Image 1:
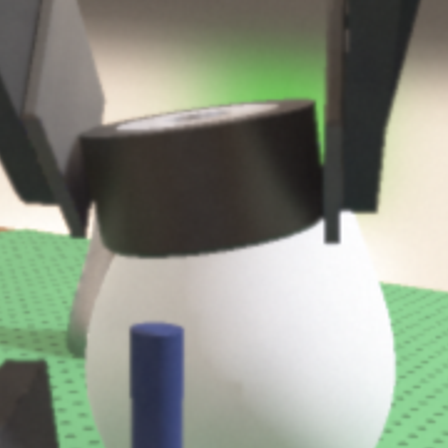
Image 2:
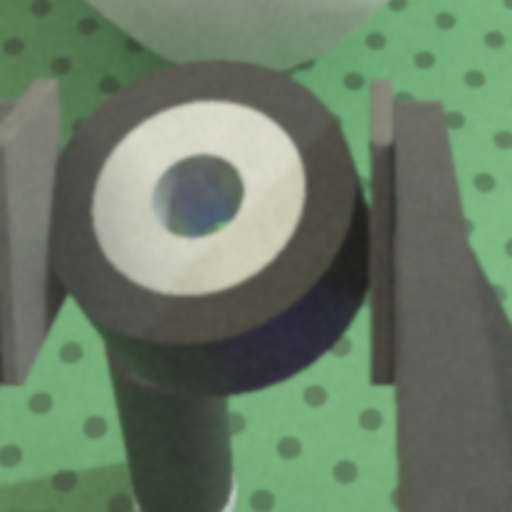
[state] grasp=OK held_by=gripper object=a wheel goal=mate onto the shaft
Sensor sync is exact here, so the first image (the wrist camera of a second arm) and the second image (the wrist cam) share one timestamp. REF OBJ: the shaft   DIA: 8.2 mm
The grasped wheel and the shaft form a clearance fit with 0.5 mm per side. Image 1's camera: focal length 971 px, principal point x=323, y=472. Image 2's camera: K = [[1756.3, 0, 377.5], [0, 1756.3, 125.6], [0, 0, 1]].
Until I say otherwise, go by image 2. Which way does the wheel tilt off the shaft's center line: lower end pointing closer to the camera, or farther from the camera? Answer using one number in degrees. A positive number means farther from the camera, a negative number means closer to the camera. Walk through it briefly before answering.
If it were straight, the wheel would be seen about 29° from end-on
It's seen about 28° from end-on
Its upper end leans 29 - 28 = 1° closer to the camera, so its lower end points farther from the camera
Answer: 1

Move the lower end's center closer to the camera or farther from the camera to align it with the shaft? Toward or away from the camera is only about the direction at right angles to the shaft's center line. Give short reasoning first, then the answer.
Image 2: lower end at x=230, y=260, shaft at x=152, y=249
Image 1: lower end at x=216, y=230, shaft at x=156, y=328
Let g be the gap along the axis, d the offset away from image 2's camera, and s the offset to the right in image 2
s ≈ 8.3 mm
In image 2 it looks -2.2 mm out along the axis: 0.49 g + 0.87 d - 0.04 s = -2.2
In image 1 it looks 13.2 mm out along the axis: 0.97 g + 0.24 d - 0.01 s = 13.2
Solving: g = 16.5 mm, d = -11.5 mm
Answer: farther

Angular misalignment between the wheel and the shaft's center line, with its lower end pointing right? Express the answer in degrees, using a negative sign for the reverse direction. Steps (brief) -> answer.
Lower end at x=230, y=260
10 mm back along its center line: x=208, y=216
If it were straight, that would be at x=227, y=211
The difference has a component of 19.5 px left
At about 10.26 px/mm, that's 19.5 / 10.26 = 1.9 mm
Its upper end leans asin(1.9 / 10) = 11° that way, so its lower end points right
Answer: 11

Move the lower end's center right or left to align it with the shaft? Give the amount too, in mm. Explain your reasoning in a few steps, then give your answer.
Lower end at x=230, y=260, shaft at x=152, y=249
Gap along the axis ≈ 16.5 mm
Pushed straight on, it lands at x=234, y=331
Its miss has a component of 74.4 px right
Scale that way ≈ 8.98 px/mm
Offset = 74.4 / 8.98 = 8.3 mm
Answer: left, 8.3 mm
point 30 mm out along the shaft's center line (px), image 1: x=156, y=116
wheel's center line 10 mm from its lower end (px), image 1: x=203, y=153
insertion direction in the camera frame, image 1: [-0.06, 0.92, 0.38]
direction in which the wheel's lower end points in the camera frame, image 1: [0.12, 0.90, 0.42]
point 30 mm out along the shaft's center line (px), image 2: x=132, y=103
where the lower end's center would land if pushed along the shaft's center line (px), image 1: x=214, y=350
